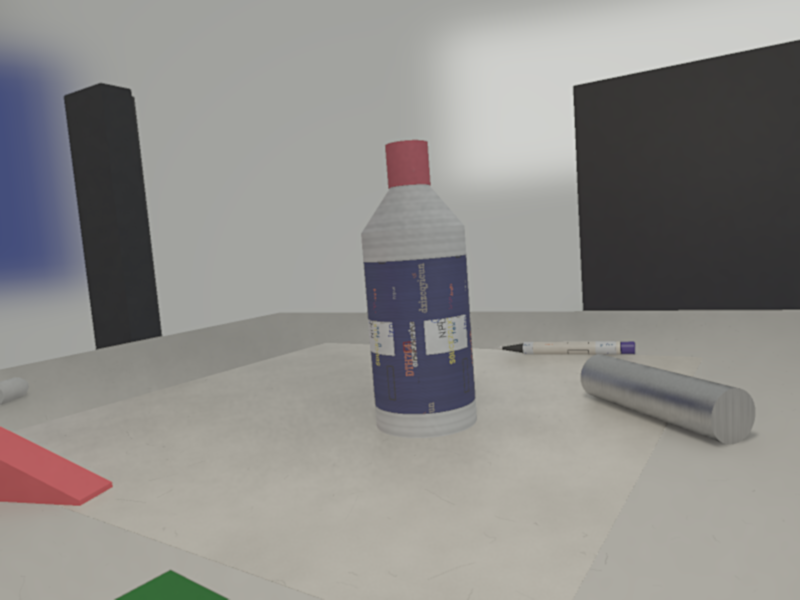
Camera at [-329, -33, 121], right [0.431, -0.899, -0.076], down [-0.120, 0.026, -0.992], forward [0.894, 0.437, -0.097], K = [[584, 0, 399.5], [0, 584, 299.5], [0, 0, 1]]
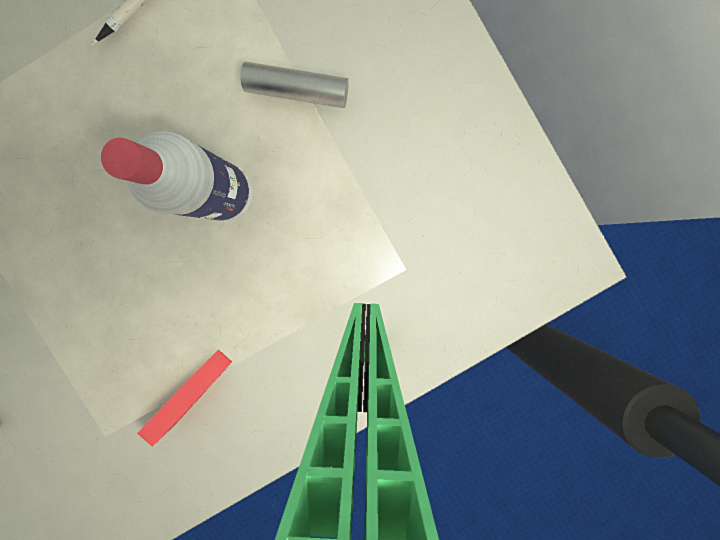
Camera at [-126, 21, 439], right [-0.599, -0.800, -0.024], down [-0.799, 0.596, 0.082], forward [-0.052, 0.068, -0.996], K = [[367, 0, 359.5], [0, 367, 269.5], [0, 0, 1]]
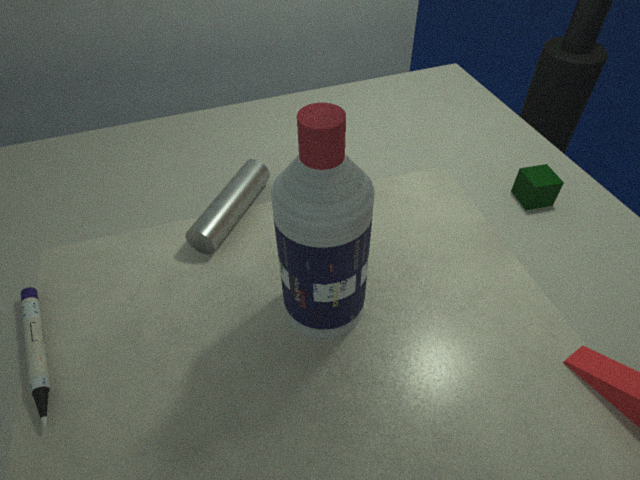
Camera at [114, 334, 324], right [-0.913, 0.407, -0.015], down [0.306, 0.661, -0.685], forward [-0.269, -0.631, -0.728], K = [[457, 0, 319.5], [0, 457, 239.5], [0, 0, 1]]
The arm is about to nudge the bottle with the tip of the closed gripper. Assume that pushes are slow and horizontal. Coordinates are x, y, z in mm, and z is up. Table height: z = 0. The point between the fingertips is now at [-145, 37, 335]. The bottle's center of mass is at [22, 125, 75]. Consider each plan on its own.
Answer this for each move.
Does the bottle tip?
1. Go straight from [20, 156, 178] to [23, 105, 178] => Yes.
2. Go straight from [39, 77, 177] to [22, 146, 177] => Yes.
